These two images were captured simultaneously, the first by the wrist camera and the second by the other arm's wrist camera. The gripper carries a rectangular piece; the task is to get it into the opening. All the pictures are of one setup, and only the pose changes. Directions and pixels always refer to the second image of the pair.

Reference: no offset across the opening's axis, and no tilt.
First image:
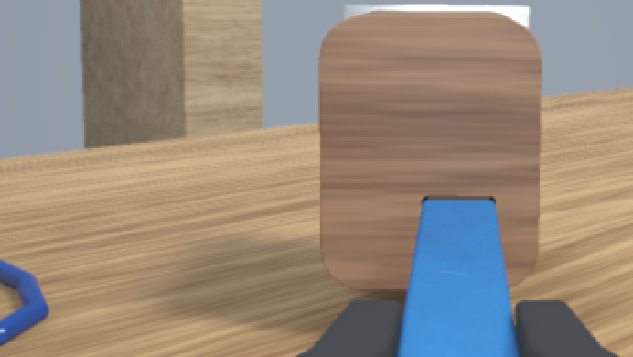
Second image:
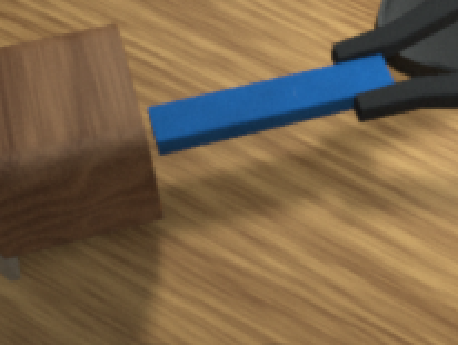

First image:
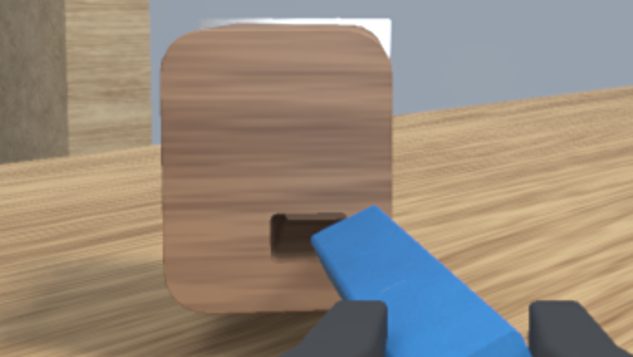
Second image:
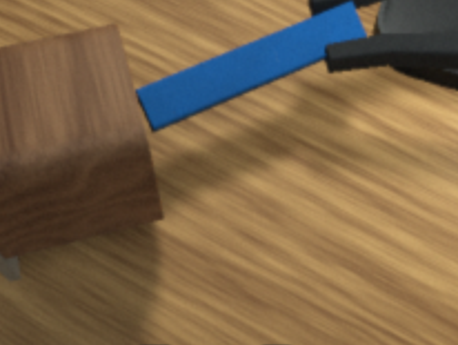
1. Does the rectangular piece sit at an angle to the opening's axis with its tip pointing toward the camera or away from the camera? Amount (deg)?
Toward, 4°

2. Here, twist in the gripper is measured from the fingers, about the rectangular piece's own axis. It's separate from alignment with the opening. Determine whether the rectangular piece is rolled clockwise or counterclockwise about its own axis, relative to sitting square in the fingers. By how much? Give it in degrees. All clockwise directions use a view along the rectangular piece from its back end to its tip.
Counterclockwise, 25°

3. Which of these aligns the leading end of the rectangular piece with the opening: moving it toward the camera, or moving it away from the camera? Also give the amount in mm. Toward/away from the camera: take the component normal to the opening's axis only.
Toward, 5.9 mm

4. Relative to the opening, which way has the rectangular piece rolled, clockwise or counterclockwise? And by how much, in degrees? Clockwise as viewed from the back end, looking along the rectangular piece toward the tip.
Counterclockwise, 24°

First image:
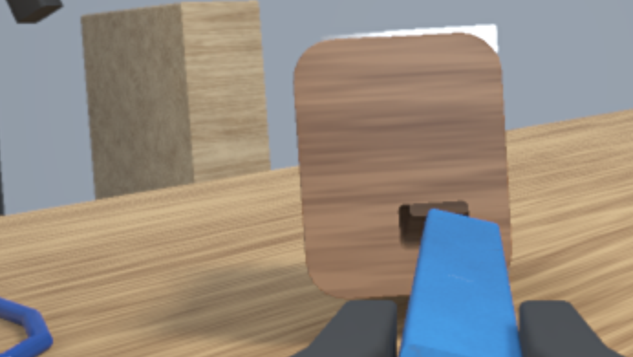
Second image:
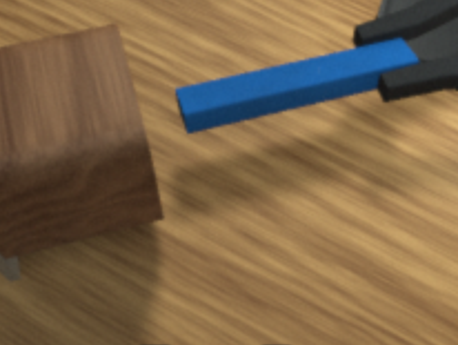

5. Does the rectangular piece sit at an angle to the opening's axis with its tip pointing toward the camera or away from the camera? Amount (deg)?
0°

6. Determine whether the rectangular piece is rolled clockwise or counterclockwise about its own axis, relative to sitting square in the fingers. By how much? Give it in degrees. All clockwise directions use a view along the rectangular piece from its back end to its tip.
Clockwise, 13°

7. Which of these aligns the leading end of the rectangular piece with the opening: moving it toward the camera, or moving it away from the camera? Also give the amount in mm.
Toward, 3.6 mm

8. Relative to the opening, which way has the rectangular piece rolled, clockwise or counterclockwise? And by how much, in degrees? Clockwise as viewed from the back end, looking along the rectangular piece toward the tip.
Clockwise, 17°

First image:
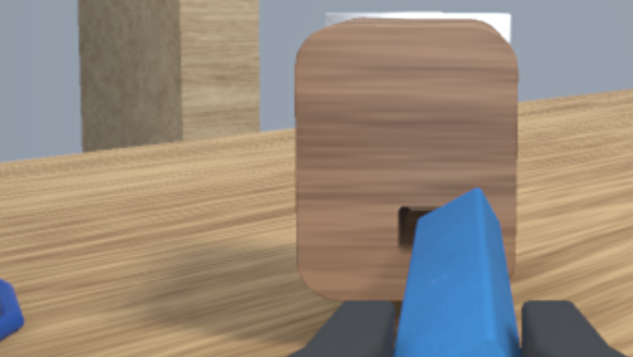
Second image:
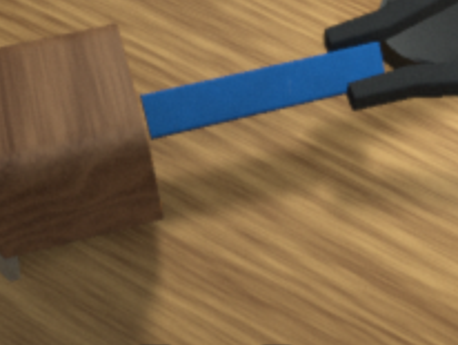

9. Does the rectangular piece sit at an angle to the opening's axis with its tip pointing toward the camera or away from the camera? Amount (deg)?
0°

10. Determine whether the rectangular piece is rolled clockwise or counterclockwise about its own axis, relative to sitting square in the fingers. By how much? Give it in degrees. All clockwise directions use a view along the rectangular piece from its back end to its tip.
Counterclockwise, 29°

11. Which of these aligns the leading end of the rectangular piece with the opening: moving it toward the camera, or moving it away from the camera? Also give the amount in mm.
Toward, 1.2 mm

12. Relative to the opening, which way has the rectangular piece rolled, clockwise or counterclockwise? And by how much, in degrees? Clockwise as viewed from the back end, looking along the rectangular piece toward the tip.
Counterclockwise, 29°

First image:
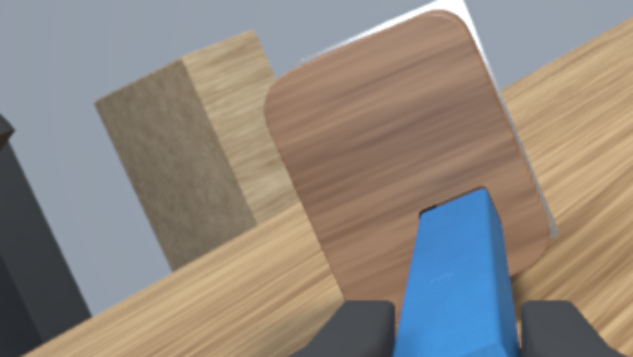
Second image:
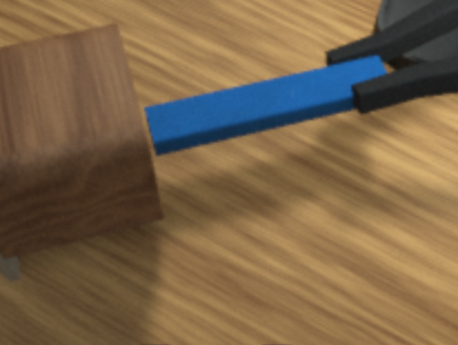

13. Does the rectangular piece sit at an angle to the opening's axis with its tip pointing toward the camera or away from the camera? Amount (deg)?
0°

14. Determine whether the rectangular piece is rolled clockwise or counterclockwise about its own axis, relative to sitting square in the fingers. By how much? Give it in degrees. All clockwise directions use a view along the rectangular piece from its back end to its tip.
Counterclockwise, 23°

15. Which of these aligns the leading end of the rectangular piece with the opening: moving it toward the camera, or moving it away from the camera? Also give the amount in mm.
Toward, 0.1 mm

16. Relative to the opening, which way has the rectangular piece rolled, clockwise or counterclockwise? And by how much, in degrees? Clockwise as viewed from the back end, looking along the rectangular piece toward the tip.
0°
